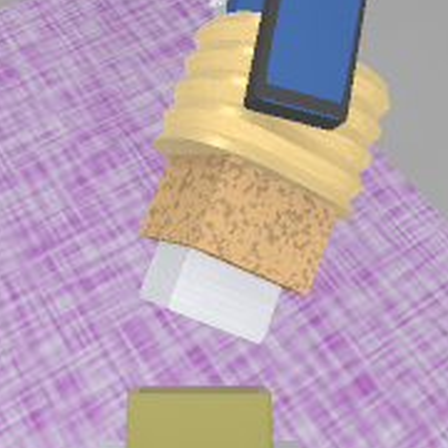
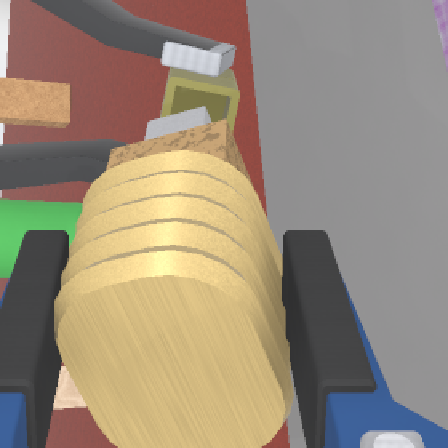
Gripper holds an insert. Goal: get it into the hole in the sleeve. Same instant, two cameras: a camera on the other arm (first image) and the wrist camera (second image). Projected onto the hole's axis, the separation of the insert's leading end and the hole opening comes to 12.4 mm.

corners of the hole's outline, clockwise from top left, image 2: (175, 85), (231, 96), (212, 190), (156, 179)
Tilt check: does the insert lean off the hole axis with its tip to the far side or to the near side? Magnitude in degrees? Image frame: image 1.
0 degrees
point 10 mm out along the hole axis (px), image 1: (199, 334)
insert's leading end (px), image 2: (194, 152)
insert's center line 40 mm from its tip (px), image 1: (271, 127)
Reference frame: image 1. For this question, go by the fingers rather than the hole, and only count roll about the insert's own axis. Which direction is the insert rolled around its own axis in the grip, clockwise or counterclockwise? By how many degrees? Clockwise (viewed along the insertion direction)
counterclockwise, 20 degrees
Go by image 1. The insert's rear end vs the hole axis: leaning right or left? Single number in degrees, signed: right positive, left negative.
21
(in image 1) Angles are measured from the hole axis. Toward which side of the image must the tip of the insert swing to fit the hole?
Right
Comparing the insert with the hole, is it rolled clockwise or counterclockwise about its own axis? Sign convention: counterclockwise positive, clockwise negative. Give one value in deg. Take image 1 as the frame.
31
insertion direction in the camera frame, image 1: [0.00, 0.98, -0.21]
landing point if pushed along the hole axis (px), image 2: (194, 138)
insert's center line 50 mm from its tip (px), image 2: (174, 348)
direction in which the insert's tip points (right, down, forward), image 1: [-0.36, 0.91, -0.20]
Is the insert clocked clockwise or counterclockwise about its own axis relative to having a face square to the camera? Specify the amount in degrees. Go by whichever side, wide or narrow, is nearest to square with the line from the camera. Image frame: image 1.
counterclockwise, 31 degrees
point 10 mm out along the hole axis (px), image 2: (194, 149)
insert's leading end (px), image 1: (199, 320)
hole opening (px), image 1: (199, 389)
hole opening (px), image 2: (194, 138)
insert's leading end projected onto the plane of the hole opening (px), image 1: (199, 389)
